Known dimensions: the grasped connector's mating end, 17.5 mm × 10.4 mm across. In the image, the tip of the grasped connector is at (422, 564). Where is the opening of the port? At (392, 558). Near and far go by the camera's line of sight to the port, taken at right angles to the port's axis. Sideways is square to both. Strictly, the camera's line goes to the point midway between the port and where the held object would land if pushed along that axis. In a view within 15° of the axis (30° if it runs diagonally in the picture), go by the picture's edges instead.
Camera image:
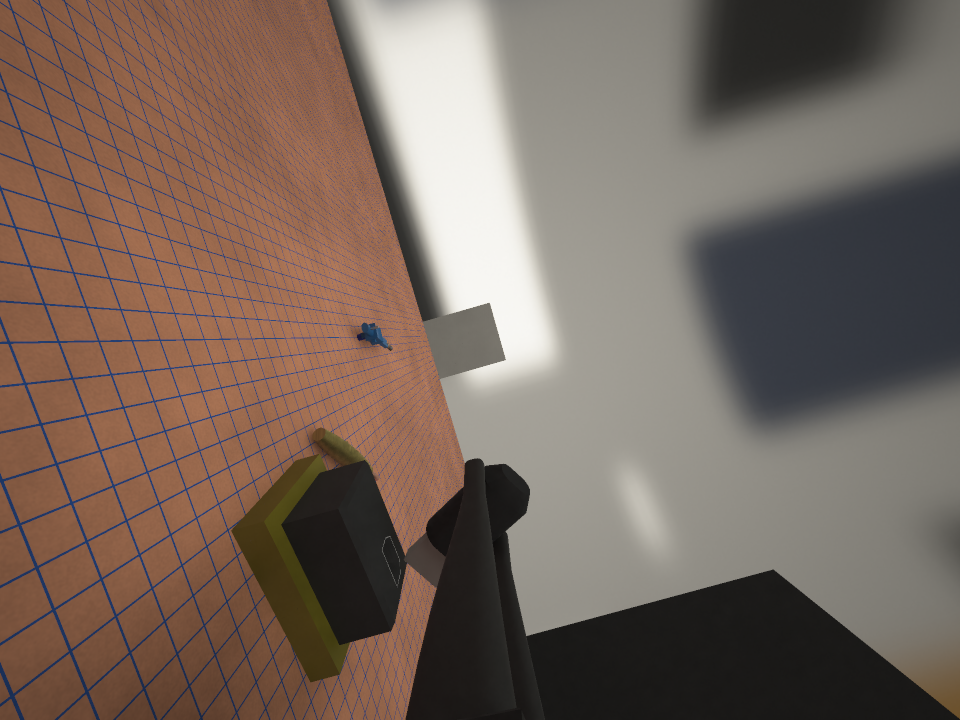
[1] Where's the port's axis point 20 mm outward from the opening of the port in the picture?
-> (438, 545)

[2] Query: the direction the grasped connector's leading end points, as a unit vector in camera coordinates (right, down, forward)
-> [-0.67, 0.71, 0.22]

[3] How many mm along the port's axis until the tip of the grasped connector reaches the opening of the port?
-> 11.6 mm

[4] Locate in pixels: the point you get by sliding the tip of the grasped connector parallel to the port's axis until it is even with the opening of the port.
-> (396, 572)

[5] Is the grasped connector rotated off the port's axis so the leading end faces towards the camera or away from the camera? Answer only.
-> away

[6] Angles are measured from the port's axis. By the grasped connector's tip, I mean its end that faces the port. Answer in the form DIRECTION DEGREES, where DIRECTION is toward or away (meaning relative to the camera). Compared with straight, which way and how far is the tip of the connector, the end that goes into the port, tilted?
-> away 25

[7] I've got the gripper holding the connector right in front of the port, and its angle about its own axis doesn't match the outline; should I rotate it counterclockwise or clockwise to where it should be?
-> Rotate it 6° counterclockwise.

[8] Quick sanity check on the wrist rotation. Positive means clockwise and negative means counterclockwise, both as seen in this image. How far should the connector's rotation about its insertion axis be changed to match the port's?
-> -6°

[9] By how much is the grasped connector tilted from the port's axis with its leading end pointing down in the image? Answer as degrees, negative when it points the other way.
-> 21

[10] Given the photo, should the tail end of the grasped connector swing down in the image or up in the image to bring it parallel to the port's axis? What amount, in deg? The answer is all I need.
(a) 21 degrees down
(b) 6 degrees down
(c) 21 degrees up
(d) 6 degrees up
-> a
